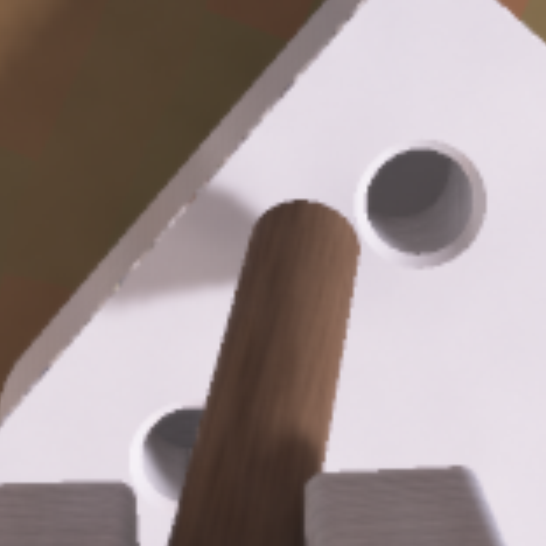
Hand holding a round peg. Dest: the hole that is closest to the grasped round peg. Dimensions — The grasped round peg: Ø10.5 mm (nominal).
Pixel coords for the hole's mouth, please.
(421, 204)

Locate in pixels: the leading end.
(306, 241)

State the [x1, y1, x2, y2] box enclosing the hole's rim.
[366, 150, 474, 257]

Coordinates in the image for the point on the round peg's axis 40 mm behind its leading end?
(244, 521)

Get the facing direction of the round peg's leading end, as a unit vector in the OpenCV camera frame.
[0.11, -0.54, 0.83]

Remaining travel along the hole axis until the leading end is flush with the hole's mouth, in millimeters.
Can't tell exactly from nearly end-on: about 0 to 10 mm. A side view would settle it.

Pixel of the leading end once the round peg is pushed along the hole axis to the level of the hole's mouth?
(303, 230)

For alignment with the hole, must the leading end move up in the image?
Yes

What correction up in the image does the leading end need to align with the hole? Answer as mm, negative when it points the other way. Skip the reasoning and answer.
+2.4

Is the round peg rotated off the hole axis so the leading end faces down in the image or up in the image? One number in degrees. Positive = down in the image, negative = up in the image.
-18

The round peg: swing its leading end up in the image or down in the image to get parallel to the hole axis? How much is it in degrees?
Down, 18°

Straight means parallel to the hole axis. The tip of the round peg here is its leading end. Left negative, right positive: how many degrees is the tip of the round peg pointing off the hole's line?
10°

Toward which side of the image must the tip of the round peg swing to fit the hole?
Left
